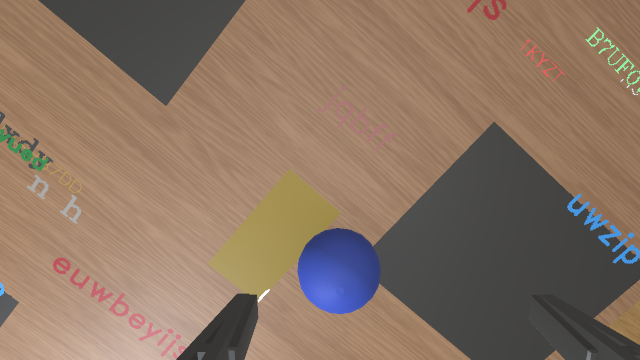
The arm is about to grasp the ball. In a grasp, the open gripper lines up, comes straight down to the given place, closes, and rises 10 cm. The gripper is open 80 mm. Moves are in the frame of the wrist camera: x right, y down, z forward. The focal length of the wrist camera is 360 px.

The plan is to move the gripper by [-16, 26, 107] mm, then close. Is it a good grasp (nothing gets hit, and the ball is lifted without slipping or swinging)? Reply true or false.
true

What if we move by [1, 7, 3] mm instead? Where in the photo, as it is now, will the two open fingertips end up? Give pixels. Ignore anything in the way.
[261, 324] and [525, 325]

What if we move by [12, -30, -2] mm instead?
[296, 207] and [574, 206]

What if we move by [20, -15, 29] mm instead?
[323, 240] and [538, 239]

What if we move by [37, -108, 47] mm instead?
[361, 16] and [550, 12]

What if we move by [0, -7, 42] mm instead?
[274, 254] and [469, 254]

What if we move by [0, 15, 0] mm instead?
[258, 356] and [529, 358]
